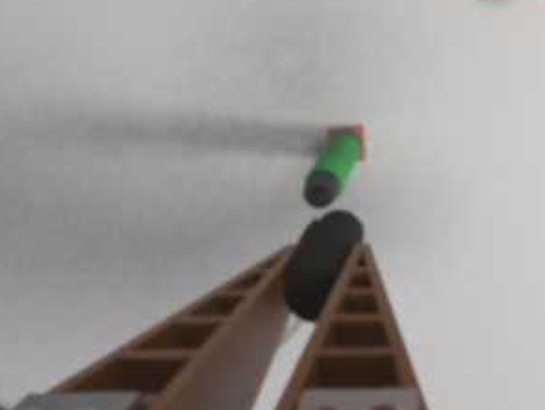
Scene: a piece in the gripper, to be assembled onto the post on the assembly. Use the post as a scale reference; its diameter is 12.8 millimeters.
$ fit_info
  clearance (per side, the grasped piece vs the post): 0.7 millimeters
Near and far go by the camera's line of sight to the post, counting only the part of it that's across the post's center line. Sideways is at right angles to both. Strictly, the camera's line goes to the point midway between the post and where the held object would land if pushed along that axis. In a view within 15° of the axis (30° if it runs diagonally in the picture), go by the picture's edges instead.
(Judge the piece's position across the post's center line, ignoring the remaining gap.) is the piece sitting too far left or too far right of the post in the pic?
too far right
